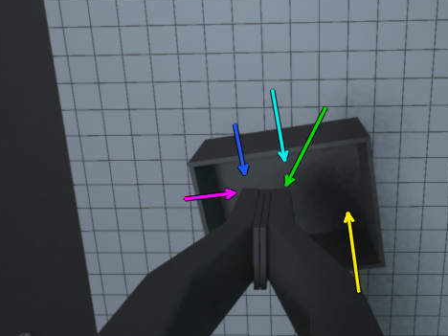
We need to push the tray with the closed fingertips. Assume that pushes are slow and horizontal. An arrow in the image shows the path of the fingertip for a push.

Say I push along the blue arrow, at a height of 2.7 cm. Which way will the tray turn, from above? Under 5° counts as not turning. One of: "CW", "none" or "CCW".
CCW
